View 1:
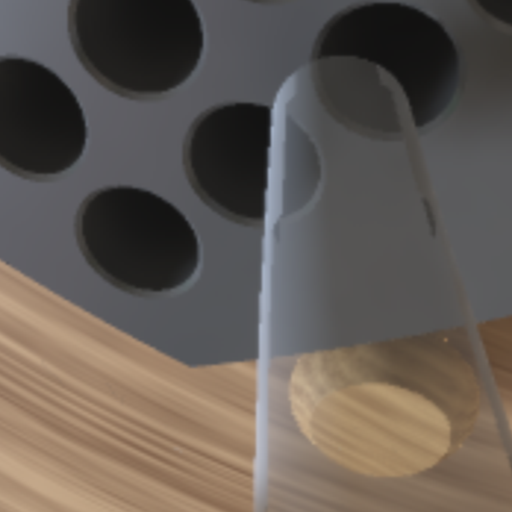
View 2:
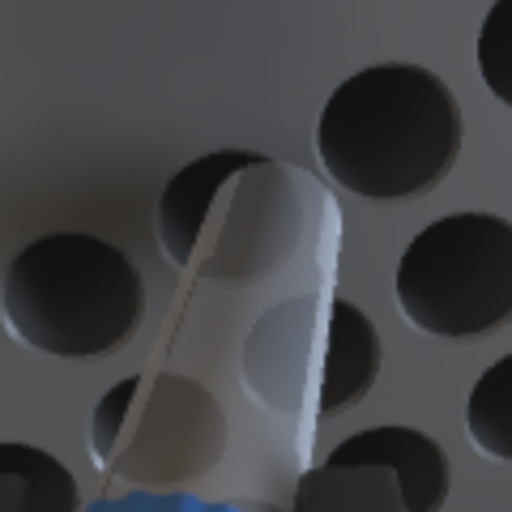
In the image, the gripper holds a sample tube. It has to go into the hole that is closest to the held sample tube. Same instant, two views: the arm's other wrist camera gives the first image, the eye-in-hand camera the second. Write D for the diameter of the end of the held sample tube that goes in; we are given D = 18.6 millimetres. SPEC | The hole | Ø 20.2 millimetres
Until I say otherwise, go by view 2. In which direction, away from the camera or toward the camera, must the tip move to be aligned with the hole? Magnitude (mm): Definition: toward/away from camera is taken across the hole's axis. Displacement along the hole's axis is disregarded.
away, 1.2 mm

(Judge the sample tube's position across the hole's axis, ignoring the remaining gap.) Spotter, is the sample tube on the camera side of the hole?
Yes

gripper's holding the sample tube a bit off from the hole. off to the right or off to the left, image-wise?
to the right

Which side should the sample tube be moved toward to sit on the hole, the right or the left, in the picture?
left

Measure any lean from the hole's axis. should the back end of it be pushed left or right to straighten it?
right

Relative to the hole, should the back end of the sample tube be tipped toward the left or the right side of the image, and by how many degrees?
Toward the right side, 10.1 degrees
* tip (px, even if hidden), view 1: (341, 117)
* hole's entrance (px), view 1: (387, 71)
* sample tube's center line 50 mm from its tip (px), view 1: (367, 337)
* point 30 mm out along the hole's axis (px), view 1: (364, 174)
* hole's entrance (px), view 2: (227, 219)
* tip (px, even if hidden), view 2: (274, 221)
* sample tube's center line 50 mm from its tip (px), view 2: (231, 388)
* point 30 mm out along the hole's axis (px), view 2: (240, 302)
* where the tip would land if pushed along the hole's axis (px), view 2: (270, 202)
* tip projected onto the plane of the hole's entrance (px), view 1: (348, 93)
